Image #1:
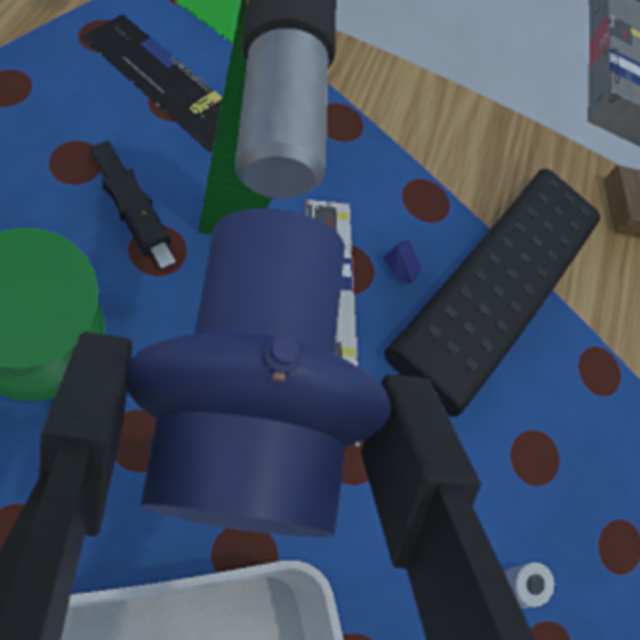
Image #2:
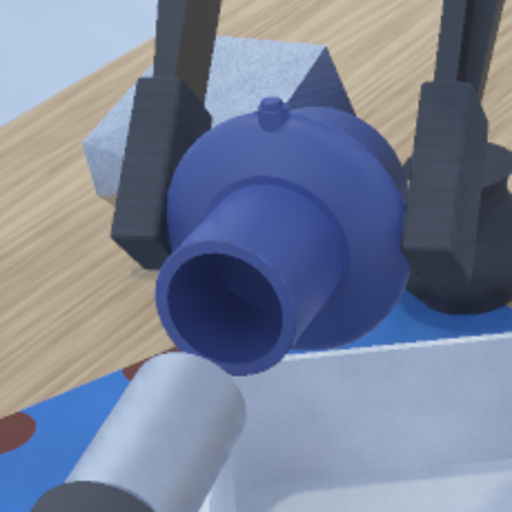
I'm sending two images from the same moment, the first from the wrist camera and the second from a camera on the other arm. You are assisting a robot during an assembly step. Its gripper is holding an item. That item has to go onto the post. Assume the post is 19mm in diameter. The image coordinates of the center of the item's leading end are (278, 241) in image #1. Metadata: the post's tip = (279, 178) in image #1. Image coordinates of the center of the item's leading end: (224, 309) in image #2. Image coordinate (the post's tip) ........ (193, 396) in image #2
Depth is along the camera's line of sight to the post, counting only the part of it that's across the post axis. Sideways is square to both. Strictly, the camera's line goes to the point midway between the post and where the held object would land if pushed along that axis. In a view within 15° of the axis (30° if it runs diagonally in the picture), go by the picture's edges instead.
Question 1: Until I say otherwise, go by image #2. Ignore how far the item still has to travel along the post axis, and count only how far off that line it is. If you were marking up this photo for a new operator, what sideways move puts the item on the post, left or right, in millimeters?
Right, 3.0 mm

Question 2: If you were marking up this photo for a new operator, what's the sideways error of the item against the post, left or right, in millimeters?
Left, 3.0 mm
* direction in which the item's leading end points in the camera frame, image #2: [-0.30, 0.46, -0.84]
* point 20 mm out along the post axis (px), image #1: (272, 261)
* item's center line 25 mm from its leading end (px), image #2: (276, 247)
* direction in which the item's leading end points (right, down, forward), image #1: [0.15, -0.90, 0.42]
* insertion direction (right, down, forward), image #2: [-0.25, 0.53, -0.81]
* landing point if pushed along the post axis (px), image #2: (187, 369)

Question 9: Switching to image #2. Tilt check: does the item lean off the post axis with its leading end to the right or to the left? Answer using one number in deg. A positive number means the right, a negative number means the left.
-5

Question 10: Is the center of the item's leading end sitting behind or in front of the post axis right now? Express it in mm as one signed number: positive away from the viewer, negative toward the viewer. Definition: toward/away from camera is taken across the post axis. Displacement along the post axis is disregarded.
-4.2

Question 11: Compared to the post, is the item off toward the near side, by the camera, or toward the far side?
Toward the near side, 4.2 mm.
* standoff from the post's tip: 18.2 mm
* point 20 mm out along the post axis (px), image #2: (232, 330)
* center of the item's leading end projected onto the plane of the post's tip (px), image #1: (284, 164)

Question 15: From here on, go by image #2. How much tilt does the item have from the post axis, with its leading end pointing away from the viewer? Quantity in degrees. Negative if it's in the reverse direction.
-2

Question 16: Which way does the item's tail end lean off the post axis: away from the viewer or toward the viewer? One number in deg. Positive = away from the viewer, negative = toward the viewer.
2
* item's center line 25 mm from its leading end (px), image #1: (260, 367)

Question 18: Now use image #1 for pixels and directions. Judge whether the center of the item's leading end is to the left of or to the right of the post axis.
right

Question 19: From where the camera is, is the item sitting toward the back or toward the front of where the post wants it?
front

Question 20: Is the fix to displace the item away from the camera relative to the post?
Yes
